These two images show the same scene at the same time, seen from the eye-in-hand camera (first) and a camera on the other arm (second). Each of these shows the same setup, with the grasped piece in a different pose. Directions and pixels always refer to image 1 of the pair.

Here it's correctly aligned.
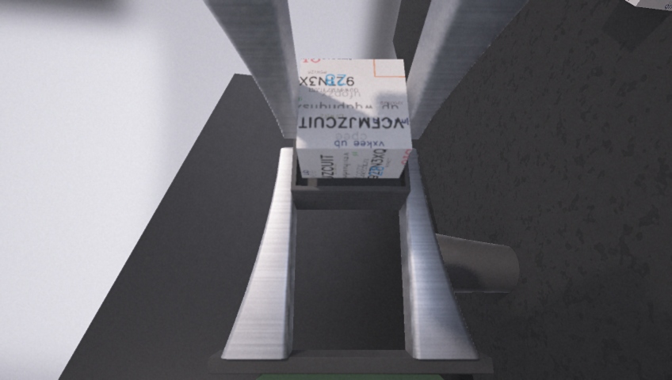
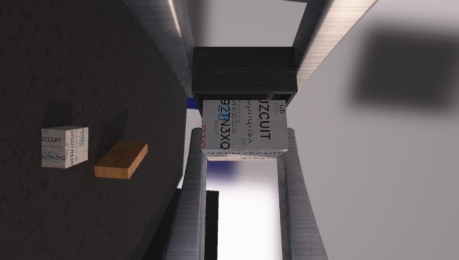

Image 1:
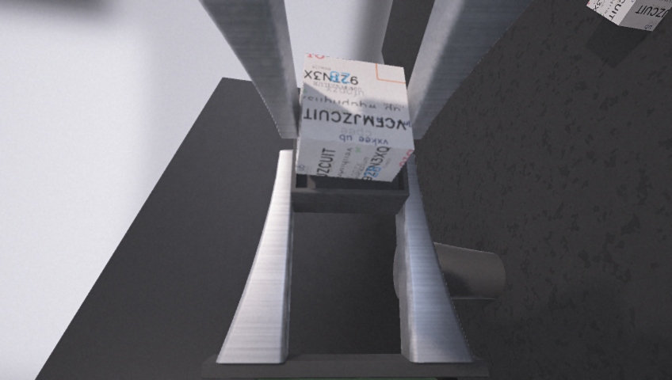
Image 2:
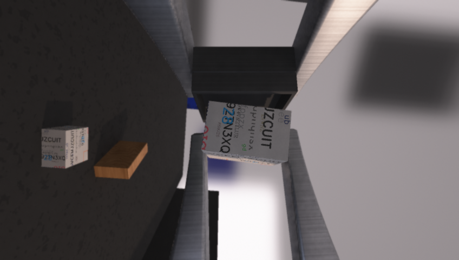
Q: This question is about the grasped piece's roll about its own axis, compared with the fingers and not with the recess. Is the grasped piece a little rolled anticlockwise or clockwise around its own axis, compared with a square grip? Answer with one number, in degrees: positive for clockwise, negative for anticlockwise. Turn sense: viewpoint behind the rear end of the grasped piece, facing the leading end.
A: -0.4
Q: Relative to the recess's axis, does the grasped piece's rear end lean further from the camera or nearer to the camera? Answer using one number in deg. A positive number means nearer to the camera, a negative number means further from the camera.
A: -4.2

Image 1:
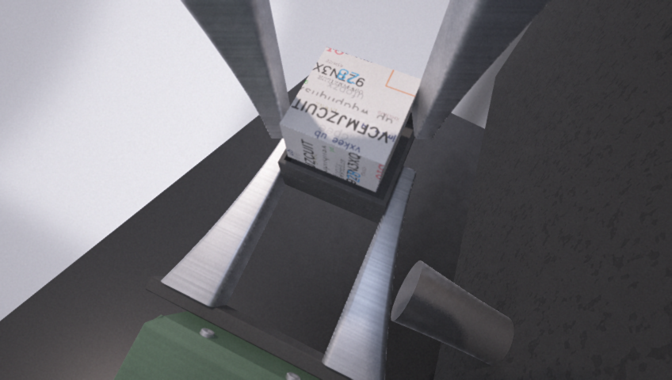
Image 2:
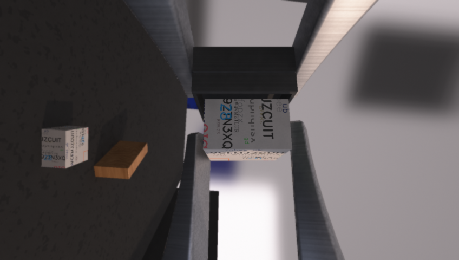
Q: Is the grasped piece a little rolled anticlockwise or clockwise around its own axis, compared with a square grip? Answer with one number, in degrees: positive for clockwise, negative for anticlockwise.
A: 24.1
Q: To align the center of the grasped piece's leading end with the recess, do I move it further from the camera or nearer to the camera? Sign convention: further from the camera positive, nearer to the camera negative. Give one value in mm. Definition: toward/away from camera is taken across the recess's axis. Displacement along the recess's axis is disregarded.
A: 1.1
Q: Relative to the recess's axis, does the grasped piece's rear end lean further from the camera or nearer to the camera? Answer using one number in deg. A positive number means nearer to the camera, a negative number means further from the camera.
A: 0.0
